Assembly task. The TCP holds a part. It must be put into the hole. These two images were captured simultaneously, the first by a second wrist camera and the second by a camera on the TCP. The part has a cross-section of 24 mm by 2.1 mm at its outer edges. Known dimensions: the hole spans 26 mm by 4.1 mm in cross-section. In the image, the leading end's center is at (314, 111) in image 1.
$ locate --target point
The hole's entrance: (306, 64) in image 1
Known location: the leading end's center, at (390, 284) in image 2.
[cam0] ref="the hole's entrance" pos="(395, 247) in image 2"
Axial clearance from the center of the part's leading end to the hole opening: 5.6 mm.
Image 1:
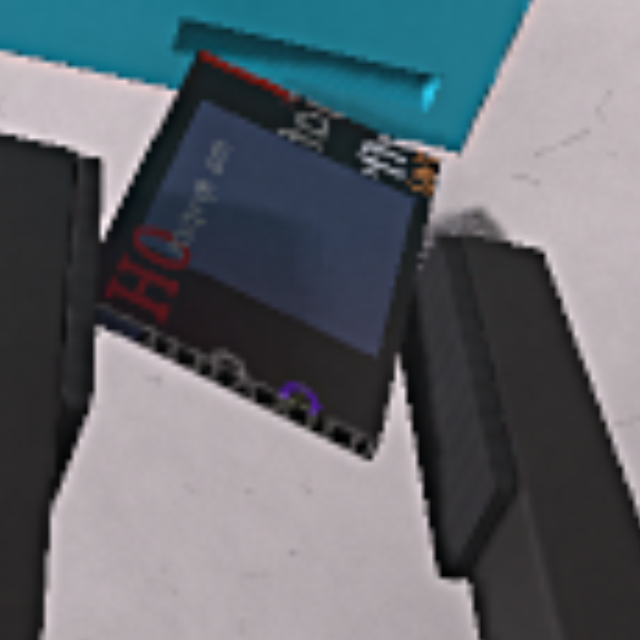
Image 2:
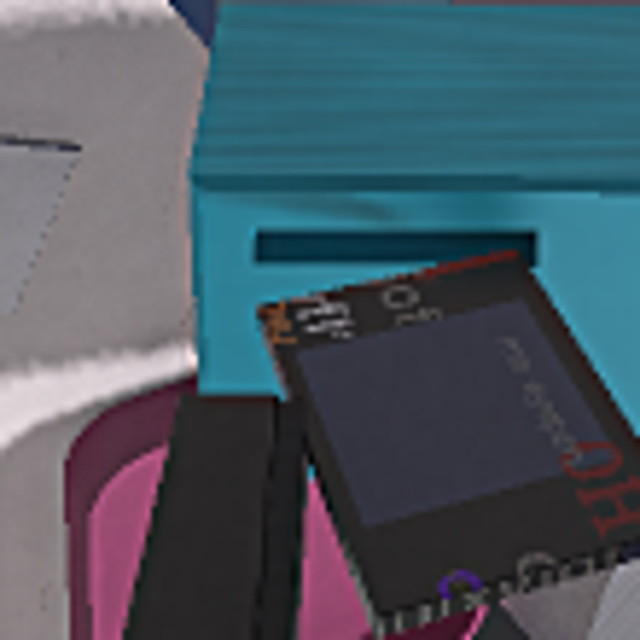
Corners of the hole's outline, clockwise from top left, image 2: (251, 228), (539, 230), (536, 266), (252, 264)
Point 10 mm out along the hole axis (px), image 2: (395, 325)
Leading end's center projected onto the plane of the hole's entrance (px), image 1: (309, 70)
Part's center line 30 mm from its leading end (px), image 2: (528, 557)
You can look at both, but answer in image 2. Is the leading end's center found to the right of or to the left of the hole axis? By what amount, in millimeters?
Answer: Left, 0.4 mm
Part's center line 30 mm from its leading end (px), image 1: (227, 356)
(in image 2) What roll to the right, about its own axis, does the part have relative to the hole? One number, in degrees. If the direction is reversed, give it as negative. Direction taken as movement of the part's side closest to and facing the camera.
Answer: 0.0
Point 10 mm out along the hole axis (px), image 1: (317, 139)
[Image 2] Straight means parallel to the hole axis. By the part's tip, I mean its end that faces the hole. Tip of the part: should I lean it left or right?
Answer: Right.
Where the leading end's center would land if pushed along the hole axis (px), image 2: (390, 242)
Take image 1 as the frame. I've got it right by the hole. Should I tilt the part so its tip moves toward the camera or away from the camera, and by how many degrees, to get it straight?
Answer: Tip toward the camera, 7.7°
